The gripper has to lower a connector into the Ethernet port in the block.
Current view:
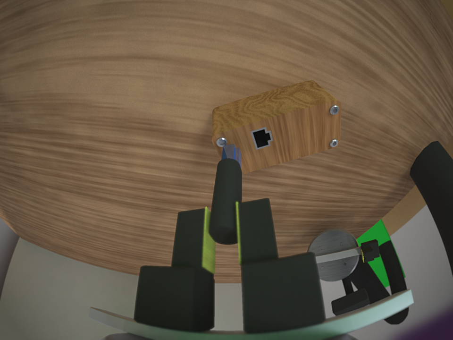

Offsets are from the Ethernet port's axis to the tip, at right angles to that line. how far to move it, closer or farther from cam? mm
closer, 1.9 mm
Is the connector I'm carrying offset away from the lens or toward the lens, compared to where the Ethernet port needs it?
It's offset away from the lens.
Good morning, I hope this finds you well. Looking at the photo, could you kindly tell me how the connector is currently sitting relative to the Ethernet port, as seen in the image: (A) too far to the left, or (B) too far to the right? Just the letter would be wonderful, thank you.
A
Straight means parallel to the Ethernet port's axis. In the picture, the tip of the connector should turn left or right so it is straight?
left
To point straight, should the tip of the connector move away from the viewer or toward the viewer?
toward
